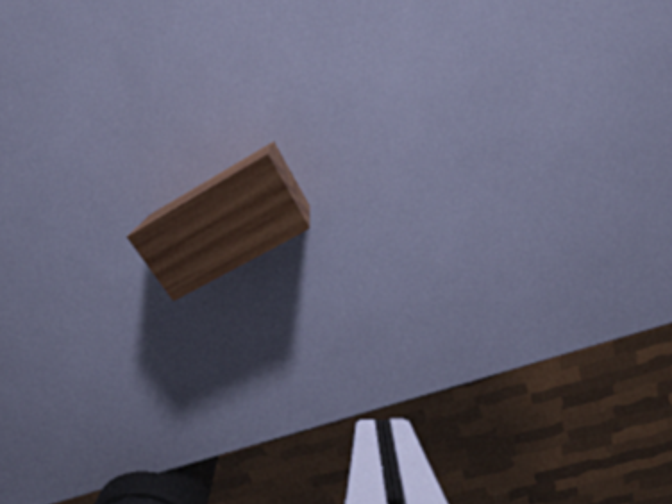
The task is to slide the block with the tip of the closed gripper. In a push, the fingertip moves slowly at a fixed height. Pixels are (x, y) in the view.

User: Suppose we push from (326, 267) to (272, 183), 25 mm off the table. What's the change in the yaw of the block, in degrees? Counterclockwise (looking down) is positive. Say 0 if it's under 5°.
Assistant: 28

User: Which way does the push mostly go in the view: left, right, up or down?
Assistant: up
